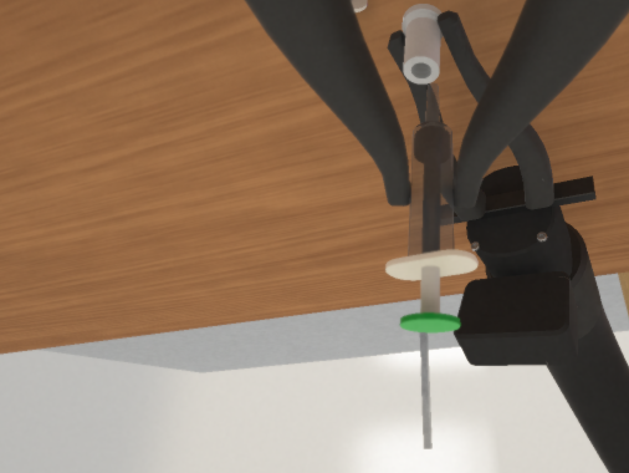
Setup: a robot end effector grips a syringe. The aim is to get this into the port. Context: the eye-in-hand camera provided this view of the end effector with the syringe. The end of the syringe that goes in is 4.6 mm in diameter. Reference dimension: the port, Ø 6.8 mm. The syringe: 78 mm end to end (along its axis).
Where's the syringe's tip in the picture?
[433, 86]

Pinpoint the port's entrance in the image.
[421, 70]

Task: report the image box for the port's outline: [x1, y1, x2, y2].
[411, 62, 431, 78]

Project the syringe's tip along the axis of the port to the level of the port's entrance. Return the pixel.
[433, 74]

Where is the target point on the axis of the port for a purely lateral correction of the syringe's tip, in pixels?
[420, 83]

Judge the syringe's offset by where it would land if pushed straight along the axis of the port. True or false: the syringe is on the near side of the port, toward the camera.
False

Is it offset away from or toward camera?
Away

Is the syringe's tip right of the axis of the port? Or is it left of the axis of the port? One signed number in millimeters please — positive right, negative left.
4

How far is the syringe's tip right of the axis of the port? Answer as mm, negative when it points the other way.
4

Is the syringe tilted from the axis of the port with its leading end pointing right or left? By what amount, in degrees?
Left, 1 degree

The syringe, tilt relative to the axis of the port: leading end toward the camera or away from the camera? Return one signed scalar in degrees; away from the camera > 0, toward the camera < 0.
2

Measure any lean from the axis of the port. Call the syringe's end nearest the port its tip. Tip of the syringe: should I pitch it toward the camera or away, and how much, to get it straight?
Toward, 2°
